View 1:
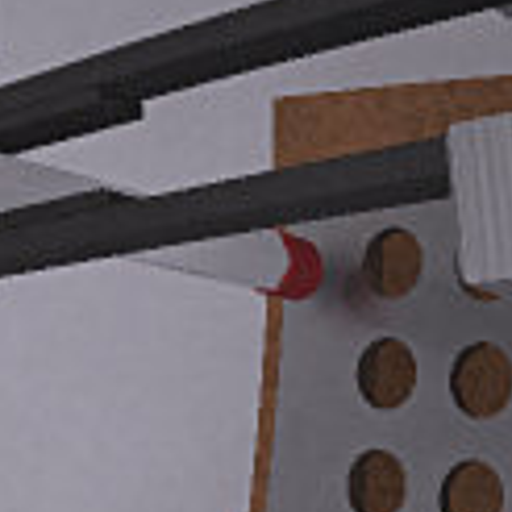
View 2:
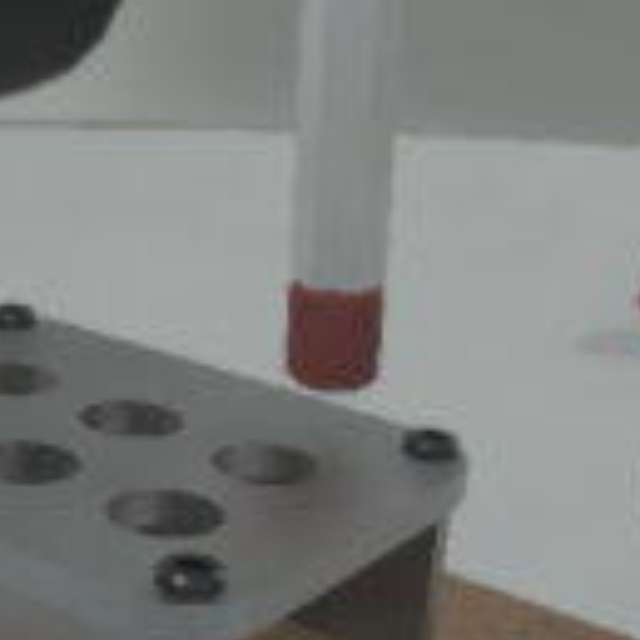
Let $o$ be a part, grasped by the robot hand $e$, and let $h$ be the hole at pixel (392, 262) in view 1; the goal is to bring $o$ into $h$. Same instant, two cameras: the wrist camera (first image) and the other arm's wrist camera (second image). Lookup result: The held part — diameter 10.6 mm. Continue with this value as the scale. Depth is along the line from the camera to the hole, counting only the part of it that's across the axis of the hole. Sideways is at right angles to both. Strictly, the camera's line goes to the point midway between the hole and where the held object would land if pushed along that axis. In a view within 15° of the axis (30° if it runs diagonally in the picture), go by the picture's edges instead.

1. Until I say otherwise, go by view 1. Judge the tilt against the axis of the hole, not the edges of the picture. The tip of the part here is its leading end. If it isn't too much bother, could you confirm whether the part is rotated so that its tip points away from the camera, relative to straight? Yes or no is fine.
Yes
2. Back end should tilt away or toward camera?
away
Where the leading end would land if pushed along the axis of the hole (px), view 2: (326, 422)
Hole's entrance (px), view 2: (266, 463)
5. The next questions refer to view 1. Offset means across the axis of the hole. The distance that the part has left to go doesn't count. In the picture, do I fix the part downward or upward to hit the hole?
Fix it upward in the picture.
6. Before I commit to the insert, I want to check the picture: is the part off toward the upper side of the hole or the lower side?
It's off toward the lower side in the picture.
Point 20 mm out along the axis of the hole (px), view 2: (284, 279)
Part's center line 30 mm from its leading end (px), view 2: (346, 114)
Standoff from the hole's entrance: 5.0 mm
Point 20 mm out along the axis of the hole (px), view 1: (331, 239)
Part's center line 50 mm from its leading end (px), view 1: (120, 222)
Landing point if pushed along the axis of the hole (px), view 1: (314, 275)
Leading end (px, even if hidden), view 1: (299, 270)
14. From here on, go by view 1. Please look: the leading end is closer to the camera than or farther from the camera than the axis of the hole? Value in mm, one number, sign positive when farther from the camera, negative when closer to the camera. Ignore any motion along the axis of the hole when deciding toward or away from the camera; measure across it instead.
14.4
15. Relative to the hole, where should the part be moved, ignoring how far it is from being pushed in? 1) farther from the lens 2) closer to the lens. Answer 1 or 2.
2
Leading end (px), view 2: (331, 380)
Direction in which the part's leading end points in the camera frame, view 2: [-0.02, 0.90, 0.44]
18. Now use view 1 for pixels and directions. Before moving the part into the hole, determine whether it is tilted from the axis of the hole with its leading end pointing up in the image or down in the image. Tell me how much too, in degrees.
Up, 1.0°
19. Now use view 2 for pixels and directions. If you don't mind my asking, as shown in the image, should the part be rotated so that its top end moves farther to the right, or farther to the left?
Its top end should move 2.5° farther to the right.
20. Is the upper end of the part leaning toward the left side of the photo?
Yes
